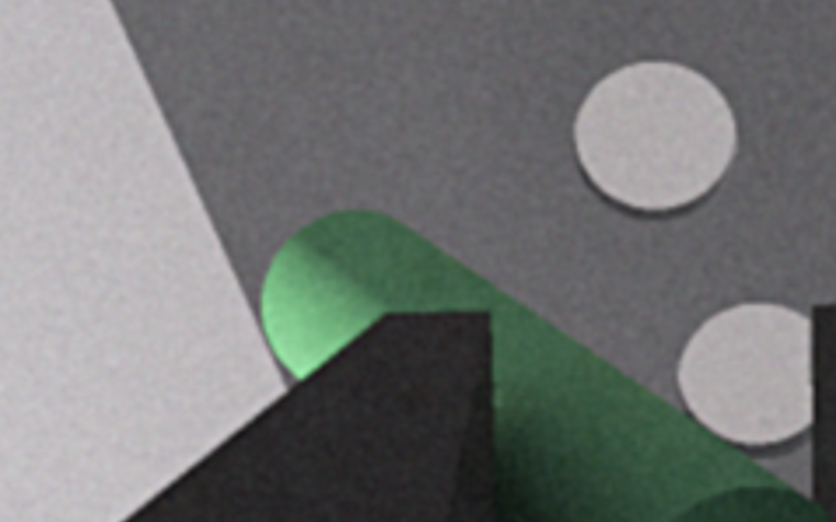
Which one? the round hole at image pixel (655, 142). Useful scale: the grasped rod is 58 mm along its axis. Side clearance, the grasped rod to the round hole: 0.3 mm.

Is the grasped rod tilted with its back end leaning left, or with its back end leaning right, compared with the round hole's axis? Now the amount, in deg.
20.3 deg right
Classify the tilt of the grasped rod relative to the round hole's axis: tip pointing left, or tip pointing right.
left
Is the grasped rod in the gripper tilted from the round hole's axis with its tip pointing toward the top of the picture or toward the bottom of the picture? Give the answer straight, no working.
down
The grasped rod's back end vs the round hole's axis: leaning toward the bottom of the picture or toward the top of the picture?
up
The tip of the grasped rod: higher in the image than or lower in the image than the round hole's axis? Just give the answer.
lower
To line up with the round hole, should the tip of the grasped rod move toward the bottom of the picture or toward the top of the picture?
up
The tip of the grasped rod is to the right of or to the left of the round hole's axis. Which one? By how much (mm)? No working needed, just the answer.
16.5 mm left
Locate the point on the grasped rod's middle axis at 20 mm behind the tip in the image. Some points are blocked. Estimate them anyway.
(458, 384)
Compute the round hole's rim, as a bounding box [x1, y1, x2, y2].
[573, 62, 736, 221]
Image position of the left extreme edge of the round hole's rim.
(573, 142)
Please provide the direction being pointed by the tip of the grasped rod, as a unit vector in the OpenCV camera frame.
[-0.35, -0.09, 0.93]
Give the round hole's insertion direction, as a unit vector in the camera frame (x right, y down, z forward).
[0.00, -0.14, 0.99]
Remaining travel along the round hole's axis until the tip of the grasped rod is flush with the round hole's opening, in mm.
Can't tell exactly when looking along the axis: about 26 to 48 mm. A look from the side would help.
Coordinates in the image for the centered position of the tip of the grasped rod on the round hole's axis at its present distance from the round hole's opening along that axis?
(655, 286)
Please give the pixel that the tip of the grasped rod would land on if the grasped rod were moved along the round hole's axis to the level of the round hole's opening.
(401, 152)
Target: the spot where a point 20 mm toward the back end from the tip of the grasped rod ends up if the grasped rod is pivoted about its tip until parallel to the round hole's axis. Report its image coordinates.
(314, 409)
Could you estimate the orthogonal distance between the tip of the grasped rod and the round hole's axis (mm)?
16.5
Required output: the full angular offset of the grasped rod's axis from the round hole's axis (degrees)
20.4
